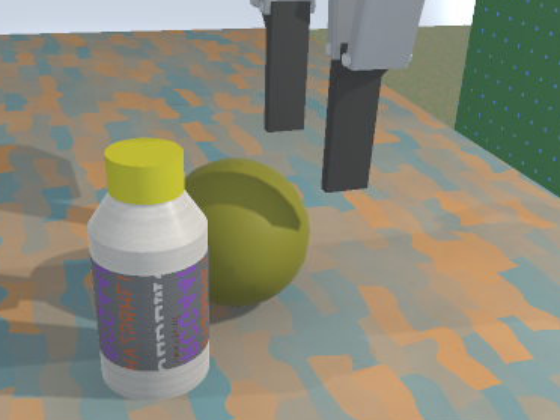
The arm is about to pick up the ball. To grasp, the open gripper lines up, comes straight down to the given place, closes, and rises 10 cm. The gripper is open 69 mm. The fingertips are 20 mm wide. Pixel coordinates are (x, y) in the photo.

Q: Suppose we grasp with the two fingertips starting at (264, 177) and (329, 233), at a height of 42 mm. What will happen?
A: It slips out as the fingers close.
